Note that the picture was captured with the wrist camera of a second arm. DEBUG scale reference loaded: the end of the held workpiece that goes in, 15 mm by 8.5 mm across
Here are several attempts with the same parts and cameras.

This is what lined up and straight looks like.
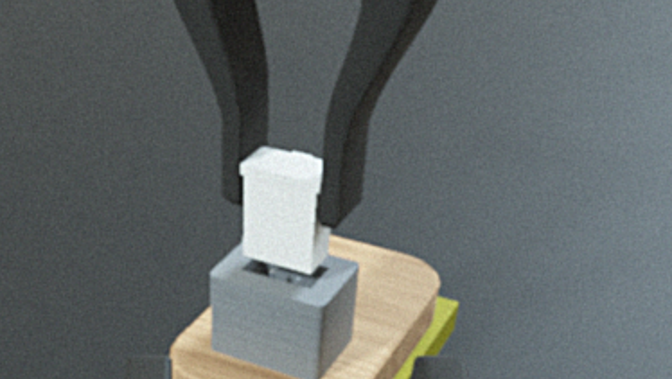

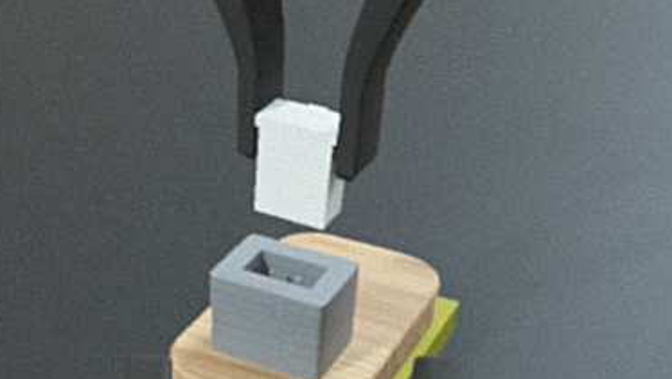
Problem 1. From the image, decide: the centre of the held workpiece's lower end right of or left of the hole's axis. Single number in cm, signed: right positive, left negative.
0.19

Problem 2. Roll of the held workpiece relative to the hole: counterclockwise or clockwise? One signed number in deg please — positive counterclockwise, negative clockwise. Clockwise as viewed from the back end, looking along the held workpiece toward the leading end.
0

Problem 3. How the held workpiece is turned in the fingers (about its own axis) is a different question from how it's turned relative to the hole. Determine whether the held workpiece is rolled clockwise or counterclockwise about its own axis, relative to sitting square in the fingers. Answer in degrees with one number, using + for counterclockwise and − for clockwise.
0

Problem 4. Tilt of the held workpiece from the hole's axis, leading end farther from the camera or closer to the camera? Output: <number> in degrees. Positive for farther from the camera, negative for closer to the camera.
1

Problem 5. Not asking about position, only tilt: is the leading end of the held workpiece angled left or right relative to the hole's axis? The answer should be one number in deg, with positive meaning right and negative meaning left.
-2

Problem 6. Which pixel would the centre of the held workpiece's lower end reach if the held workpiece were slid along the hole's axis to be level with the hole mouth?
(295, 257)

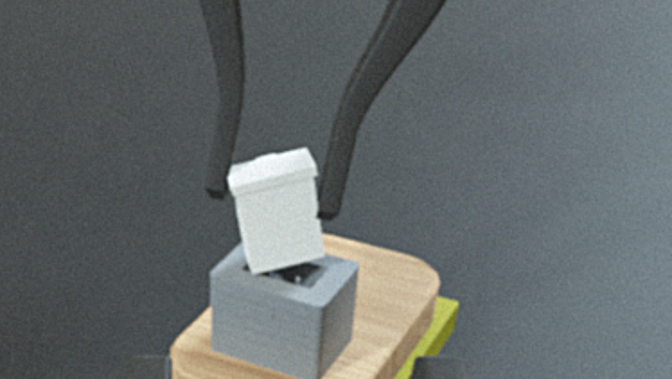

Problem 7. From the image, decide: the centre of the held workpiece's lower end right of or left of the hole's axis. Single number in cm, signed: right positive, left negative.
-0.02

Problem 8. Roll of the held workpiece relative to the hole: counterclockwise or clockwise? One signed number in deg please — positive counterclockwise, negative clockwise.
37

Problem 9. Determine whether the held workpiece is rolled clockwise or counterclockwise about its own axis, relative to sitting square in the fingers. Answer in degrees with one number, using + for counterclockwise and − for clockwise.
15

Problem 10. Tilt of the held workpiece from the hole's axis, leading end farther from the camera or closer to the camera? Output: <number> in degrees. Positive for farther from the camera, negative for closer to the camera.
-1

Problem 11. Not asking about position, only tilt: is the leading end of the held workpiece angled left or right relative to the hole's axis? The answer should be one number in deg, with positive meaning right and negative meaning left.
11

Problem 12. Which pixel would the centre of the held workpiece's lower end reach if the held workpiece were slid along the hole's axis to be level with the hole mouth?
(284, 264)

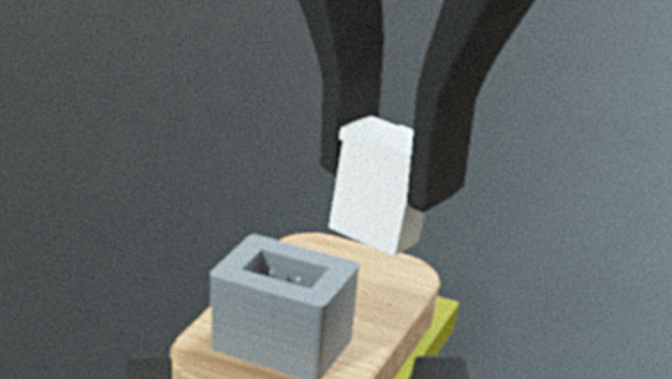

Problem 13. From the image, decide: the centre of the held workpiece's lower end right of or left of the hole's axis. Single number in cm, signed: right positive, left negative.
1.69

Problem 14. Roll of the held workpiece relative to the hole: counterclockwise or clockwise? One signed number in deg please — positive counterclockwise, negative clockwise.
-13

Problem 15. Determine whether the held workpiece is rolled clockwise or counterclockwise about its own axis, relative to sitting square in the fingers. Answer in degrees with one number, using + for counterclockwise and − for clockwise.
6

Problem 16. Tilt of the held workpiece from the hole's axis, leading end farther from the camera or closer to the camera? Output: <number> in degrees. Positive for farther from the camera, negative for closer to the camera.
-2

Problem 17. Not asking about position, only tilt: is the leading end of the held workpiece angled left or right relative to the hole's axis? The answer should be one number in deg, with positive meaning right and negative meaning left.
-5

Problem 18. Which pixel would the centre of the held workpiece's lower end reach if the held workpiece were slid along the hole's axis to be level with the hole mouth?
(367, 287)

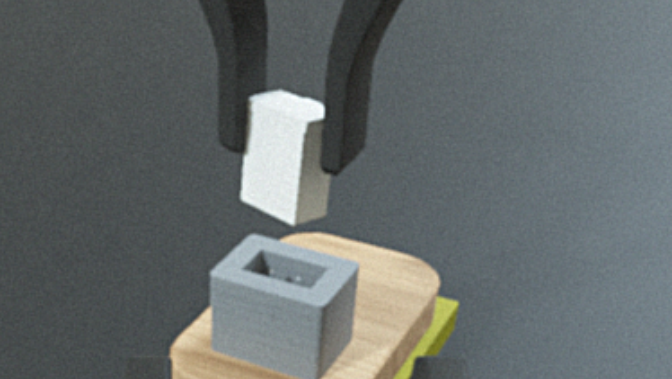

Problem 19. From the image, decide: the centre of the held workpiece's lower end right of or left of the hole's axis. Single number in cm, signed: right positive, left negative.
-0.10

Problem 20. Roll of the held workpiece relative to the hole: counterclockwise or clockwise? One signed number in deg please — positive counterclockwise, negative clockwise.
-21

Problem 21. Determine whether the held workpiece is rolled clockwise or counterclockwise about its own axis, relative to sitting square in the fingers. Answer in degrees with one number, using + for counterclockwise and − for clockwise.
-21

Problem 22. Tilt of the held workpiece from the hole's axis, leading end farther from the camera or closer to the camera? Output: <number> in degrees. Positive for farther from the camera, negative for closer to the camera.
-6

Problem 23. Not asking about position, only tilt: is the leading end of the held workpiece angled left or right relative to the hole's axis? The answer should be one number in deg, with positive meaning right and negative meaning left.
-3

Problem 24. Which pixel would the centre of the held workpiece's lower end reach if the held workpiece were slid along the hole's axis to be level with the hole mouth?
(280, 273)

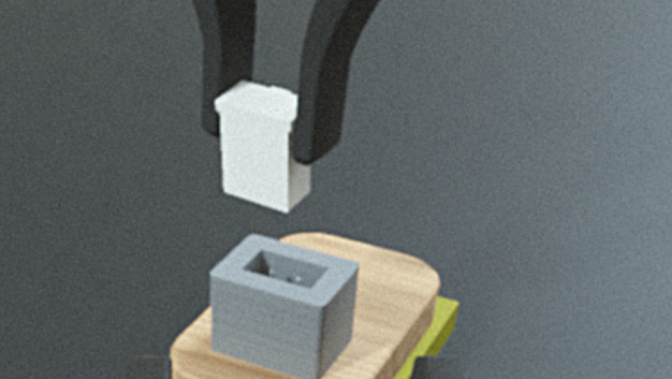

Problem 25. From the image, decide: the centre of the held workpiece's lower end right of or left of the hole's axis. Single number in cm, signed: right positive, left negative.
-0.43

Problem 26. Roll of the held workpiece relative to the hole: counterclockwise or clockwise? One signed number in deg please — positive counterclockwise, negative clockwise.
-6

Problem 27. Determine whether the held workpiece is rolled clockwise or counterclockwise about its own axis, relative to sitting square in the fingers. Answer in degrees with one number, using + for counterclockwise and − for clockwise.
0

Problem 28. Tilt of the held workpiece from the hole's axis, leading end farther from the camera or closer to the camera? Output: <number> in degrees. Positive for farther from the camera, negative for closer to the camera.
5

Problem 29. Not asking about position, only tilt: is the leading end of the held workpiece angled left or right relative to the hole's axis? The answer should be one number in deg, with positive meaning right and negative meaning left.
2

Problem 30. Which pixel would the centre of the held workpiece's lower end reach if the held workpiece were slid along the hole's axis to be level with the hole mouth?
(265, 251)

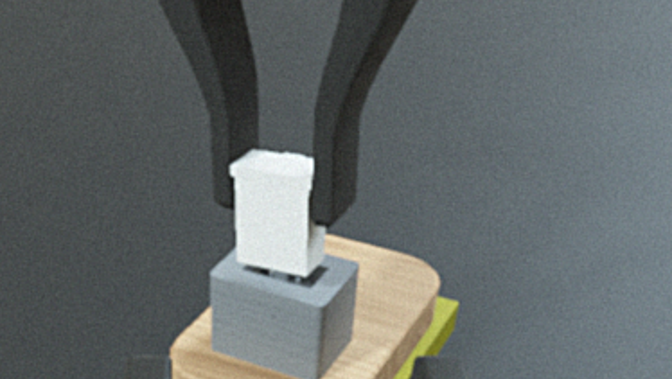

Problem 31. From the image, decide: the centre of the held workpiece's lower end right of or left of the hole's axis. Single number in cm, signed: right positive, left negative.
-0.10

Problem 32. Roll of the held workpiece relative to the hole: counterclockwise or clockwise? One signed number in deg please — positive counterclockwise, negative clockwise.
0

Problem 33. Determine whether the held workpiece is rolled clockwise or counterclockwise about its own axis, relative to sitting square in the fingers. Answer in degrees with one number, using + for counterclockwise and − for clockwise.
0

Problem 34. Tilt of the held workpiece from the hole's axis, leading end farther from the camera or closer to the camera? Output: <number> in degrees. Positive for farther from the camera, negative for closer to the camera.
-4

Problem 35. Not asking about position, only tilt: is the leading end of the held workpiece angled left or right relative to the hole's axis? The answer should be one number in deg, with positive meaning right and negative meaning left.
2

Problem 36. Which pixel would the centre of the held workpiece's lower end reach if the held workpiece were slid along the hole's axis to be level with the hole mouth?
(279, 281)

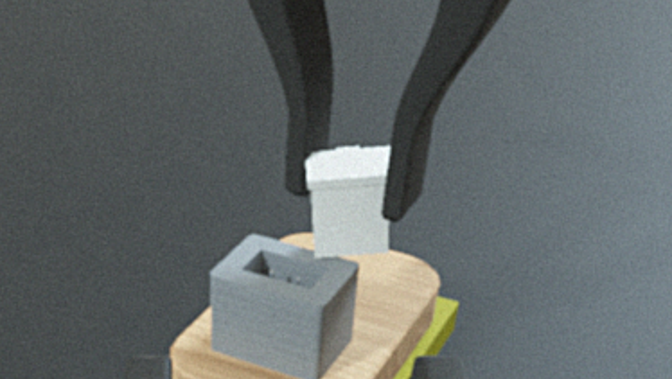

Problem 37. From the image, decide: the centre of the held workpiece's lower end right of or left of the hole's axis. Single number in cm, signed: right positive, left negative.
1.30

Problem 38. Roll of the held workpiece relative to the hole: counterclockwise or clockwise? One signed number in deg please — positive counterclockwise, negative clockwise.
27

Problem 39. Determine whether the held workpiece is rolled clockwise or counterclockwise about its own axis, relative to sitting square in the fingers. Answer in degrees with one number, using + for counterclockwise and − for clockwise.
27

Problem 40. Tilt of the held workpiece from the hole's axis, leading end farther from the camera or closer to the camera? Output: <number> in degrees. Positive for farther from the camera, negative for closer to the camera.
11

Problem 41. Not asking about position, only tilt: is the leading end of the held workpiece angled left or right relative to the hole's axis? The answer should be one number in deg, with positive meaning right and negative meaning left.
5

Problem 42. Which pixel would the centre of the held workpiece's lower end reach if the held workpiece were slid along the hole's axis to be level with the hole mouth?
(349, 249)
